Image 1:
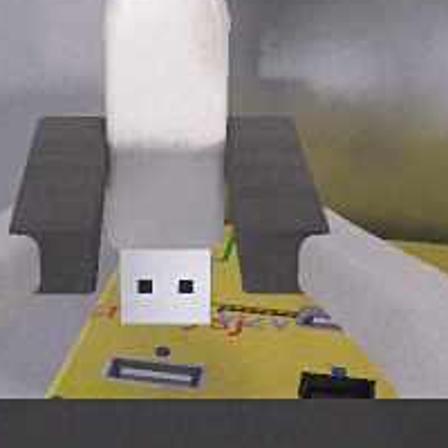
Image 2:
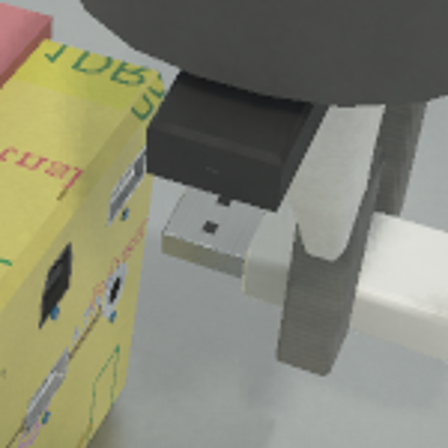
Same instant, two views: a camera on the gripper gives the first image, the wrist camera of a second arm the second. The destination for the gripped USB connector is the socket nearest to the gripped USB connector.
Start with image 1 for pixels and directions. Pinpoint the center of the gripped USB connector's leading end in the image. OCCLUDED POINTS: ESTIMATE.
[165, 316]

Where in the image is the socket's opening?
[154, 372]

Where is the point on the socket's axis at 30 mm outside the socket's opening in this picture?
[154, 165]

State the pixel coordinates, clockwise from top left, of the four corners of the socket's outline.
[114, 358], [203, 368], [196, 388], [105, 377]

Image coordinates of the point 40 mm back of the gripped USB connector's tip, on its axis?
[166, 23]

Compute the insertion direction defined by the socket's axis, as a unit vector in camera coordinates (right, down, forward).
[0.00, 0.94, 0.35]

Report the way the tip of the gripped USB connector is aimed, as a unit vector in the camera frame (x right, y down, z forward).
[0.00, 0.94, 0.35]

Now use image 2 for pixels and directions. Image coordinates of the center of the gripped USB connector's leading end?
[177, 212]

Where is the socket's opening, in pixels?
[127, 184]

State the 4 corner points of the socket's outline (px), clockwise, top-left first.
[146, 147], [142, 175], [108, 222], [112, 193]

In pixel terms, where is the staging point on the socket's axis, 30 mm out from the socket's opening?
[336, 249]

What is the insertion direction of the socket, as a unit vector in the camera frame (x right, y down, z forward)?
[-0.88, -0.32, 0.35]

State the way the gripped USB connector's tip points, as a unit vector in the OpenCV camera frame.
[-0.88, -0.32, 0.35]

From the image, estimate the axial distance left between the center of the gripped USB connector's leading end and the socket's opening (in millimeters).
8 mm

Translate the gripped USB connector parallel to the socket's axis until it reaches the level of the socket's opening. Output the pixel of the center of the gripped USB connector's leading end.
[123, 195]

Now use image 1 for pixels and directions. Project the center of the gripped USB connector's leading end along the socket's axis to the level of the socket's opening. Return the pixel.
[164, 369]

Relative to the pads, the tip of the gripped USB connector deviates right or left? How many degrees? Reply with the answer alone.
0 degrees

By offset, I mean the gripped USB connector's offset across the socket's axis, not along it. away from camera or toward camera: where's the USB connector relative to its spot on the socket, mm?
away from camera, 1 mm

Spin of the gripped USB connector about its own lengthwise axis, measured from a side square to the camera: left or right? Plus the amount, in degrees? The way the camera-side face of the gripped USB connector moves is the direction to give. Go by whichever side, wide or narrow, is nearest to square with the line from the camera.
right, 1 degree

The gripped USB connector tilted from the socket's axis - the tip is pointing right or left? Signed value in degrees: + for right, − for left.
0

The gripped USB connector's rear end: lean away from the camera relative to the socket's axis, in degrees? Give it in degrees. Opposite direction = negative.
0

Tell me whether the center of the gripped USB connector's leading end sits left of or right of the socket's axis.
right

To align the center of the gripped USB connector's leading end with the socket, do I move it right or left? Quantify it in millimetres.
left, 1 mm

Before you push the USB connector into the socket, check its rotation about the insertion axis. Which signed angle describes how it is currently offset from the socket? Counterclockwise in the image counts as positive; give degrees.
+13°

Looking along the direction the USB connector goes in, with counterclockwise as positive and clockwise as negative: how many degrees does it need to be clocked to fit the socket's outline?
-13°

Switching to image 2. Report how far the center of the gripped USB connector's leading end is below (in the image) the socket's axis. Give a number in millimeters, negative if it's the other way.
2

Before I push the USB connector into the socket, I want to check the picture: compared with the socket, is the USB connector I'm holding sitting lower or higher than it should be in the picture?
lower
